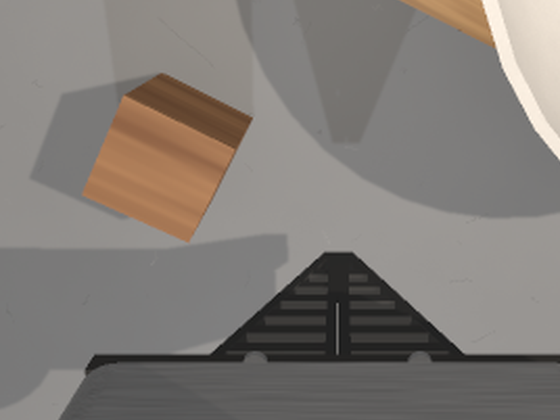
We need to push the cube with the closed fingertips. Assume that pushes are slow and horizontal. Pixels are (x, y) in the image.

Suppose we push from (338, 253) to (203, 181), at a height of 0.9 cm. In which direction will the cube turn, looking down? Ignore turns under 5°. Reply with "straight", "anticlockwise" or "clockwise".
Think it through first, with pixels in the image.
In the image, it goes mostly left.
The center of mass is at (174, 153). Projected to the push's height, it's at (181, 145).
The push's line passes below the center of mass.
Pushing left, below the center of mass, turns it clockwise.
Answer: clockwise
